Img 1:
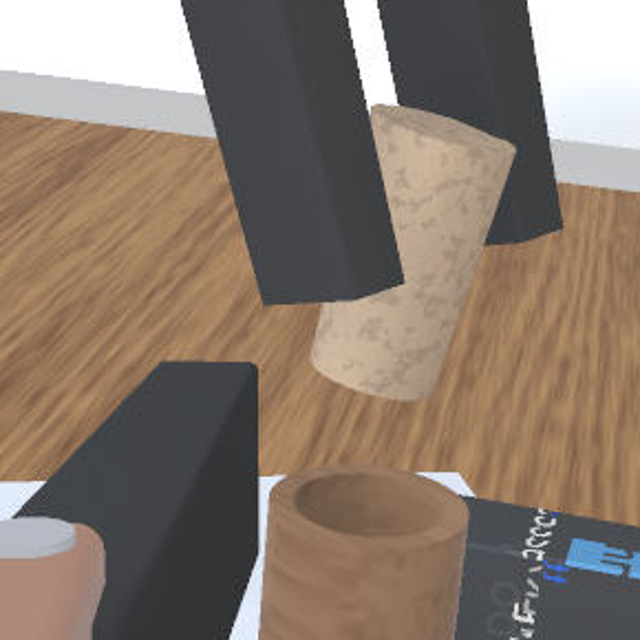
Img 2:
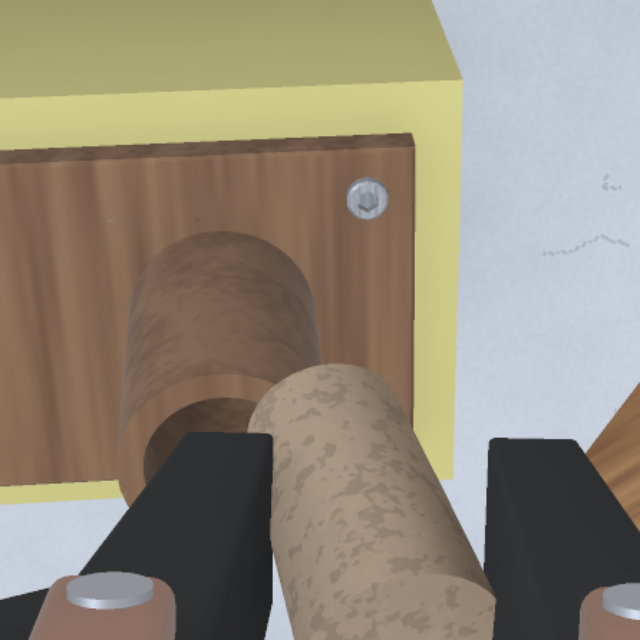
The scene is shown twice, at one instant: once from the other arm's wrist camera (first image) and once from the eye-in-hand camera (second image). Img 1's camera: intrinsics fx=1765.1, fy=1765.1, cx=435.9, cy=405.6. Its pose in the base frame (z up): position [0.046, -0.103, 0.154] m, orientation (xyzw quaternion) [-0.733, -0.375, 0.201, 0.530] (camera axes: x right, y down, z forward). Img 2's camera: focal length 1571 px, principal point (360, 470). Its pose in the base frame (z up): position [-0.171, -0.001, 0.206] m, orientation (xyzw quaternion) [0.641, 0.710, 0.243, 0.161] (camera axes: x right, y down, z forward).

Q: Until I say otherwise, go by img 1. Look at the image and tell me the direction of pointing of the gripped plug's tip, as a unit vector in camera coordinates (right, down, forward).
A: [-0.28, 0.91, 0.30]
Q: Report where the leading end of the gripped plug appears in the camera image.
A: (371, 374)
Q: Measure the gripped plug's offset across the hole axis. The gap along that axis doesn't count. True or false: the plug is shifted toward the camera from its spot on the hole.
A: False
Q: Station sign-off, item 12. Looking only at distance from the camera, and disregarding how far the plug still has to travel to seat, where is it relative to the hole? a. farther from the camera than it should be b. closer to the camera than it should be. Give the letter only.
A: a
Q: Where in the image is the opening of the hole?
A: (369, 504)
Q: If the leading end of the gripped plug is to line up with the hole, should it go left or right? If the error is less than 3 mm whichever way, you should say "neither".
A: neither
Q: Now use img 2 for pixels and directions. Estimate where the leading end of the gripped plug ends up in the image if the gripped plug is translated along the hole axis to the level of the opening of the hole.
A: (318, 375)
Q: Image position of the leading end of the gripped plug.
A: (324, 428)
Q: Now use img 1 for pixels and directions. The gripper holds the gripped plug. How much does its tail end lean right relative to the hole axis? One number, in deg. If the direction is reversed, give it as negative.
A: +10.4
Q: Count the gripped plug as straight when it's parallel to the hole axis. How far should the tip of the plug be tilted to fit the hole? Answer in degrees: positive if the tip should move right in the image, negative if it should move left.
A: +10.4°
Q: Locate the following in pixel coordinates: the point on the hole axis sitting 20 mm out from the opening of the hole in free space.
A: (386, 327)
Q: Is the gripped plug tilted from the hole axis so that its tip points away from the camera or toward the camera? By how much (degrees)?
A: 2.6 deg toward
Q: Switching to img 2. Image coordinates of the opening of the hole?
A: (225, 468)
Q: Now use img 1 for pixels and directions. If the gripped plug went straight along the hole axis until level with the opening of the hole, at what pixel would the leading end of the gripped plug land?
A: (363, 453)
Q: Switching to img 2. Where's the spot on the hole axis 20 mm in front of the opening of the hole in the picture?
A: (228, 592)
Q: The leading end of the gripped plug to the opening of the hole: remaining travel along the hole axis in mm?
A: 9.6 mm
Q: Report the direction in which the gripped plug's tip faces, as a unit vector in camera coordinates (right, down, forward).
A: [-0.24, -0.62, 0.75]
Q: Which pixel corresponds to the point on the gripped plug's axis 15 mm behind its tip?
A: (363, 536)
